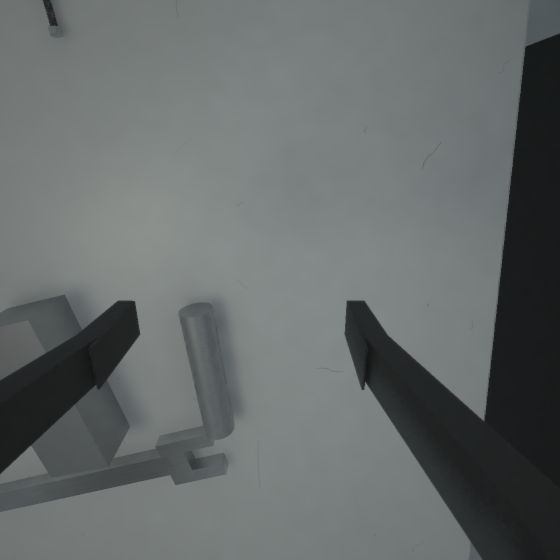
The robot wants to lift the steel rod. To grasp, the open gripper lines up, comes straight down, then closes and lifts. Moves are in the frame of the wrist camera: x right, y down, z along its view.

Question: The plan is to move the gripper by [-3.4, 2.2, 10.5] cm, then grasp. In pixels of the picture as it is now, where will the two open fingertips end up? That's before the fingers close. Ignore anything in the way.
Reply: [147, 335] and [266, 335]

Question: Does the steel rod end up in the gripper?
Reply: Yes.
